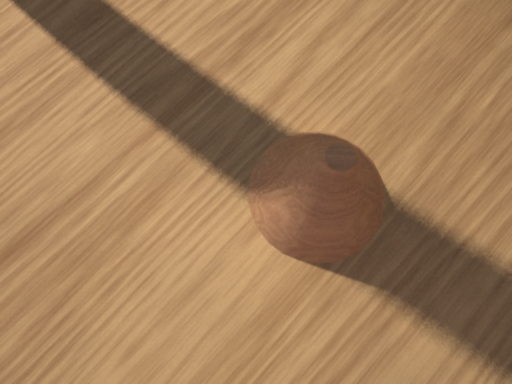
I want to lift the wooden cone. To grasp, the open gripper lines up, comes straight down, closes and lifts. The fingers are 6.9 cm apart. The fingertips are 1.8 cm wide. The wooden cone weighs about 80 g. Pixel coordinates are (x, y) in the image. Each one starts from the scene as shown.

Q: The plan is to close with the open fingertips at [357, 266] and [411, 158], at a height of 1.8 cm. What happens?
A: A finger catches its edge, and pushes it aside.

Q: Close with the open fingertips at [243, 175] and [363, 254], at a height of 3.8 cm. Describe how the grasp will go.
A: It slips out as the fingers close.
